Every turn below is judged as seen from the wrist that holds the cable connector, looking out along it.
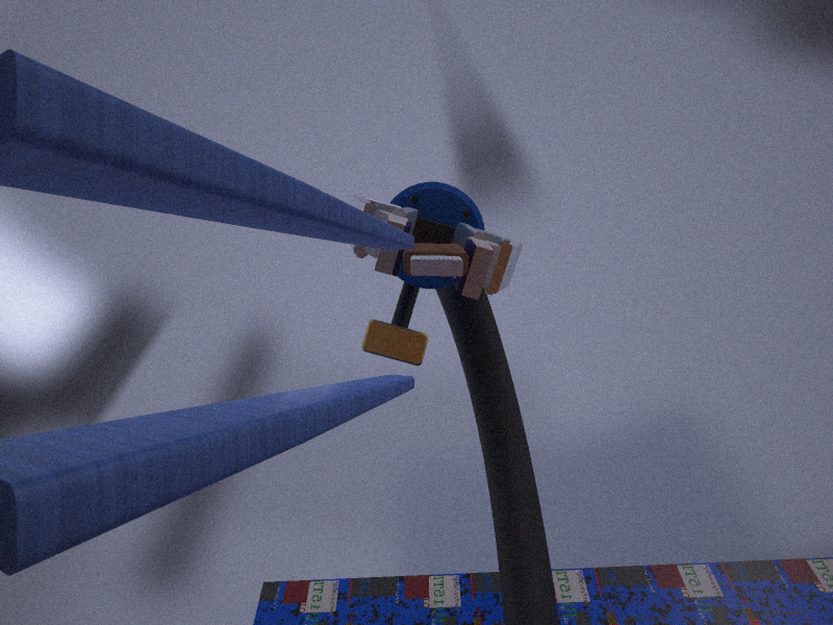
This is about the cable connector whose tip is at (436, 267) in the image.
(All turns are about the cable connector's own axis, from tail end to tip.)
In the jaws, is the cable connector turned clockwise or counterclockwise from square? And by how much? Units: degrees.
Clockwise, 15°
